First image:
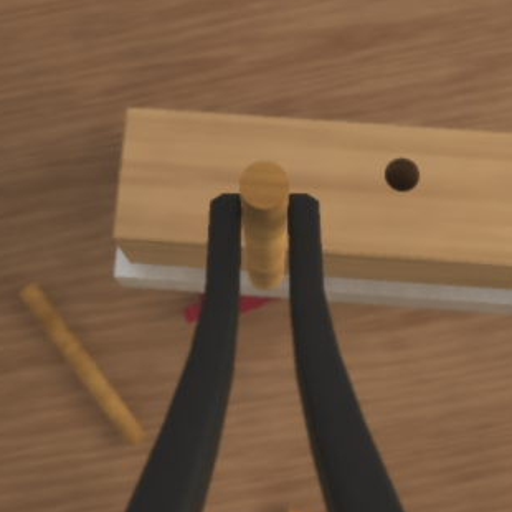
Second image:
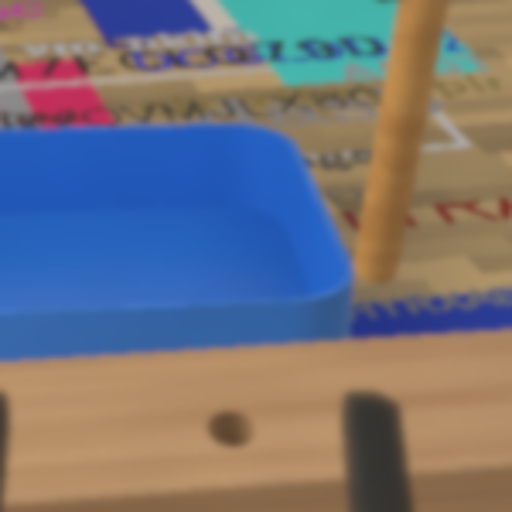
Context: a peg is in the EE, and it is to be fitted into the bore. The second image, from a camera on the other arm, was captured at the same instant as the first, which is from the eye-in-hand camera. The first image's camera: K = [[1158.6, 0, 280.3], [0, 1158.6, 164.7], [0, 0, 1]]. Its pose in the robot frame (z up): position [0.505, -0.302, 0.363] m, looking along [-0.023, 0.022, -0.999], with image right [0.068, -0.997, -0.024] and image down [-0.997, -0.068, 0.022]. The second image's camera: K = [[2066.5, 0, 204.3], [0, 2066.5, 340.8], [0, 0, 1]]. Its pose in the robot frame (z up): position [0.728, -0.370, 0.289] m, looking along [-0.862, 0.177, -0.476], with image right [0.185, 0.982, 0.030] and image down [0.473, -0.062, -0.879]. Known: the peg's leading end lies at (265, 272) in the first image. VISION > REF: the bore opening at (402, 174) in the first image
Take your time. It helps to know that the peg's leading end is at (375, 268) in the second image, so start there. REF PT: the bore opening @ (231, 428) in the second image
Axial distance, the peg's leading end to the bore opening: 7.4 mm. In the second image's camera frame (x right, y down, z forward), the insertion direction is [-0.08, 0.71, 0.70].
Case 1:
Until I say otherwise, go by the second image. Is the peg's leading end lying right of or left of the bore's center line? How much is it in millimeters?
15.7 mm right
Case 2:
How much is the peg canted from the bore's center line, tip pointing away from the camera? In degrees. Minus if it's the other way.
1
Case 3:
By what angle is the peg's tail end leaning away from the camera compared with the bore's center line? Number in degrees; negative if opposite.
-1
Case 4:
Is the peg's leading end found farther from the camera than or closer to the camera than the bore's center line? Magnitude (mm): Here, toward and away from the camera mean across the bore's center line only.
27.4 mm farther
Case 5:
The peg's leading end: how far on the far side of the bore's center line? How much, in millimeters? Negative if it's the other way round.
27.4
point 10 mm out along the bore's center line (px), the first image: (407, 160)
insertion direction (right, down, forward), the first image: [0.00, 0.26, 0.97]
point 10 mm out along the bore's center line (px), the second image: (238, 375)
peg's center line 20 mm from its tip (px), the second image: (395, 157)
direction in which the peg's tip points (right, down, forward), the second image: [-0.07, 0.70, 0.71]
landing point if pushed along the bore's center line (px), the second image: (368, 307)
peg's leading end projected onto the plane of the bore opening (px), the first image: (266, 279)
